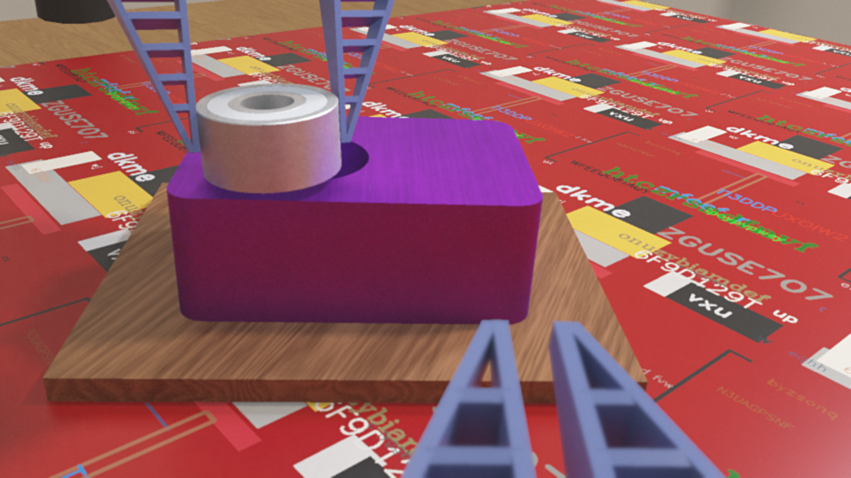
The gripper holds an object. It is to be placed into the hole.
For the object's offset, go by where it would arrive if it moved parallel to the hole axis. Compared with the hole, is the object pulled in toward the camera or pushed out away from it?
Pulled in

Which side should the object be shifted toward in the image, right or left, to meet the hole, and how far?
Right, 10.2 mm

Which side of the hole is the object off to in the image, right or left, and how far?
Left, 10.2 mm

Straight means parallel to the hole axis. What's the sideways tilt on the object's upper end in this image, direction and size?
Left, 2°

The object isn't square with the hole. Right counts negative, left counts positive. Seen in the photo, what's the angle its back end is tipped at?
2°

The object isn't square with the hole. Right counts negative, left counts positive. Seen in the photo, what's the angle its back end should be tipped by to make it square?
-2°
